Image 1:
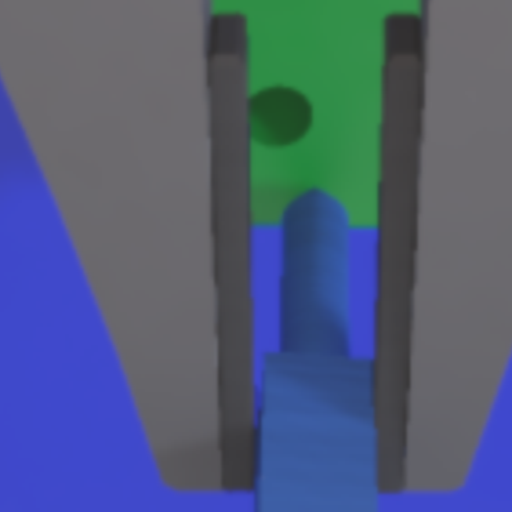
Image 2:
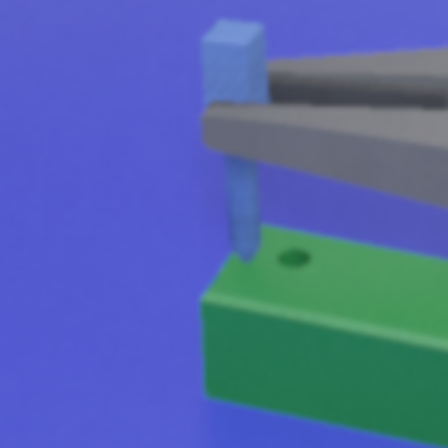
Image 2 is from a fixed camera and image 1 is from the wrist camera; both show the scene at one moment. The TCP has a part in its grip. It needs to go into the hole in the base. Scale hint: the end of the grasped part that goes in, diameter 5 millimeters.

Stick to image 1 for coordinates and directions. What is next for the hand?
Swing the part's rear end 6° right and 3° toward the camera, pivoting on its tip. Move the part 1.9 mm left and 7.3 mm toward the camera. Then slide it straight in.
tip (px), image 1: [315, 195]
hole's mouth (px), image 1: [277, 116]
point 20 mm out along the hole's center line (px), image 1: [301, 276]
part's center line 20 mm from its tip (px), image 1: [314, 371]
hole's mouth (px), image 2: [294, 258]
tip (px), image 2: [246, 260]
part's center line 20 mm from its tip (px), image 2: [239, 146]
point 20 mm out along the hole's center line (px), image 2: [292, 150]
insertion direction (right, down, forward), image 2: [0.00, 0.82, 0.57]
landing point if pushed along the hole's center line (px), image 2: [246, 262]
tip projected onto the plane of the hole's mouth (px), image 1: [314, 193]
